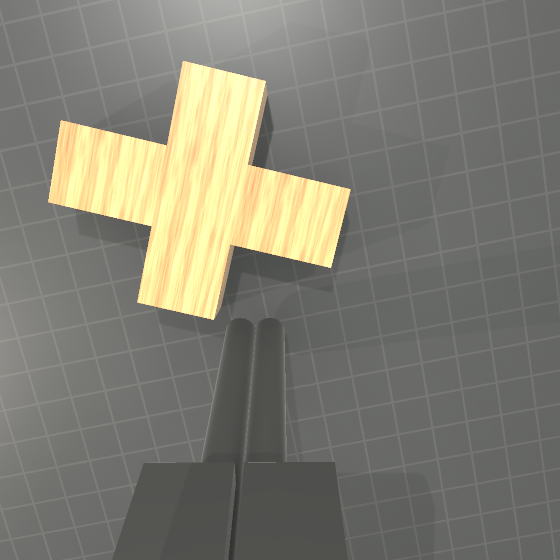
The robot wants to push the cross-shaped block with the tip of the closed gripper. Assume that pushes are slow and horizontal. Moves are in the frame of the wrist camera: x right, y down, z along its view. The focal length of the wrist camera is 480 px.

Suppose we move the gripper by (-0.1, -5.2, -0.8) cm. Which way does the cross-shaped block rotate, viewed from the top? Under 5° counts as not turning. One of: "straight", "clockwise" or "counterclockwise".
counterclockwise
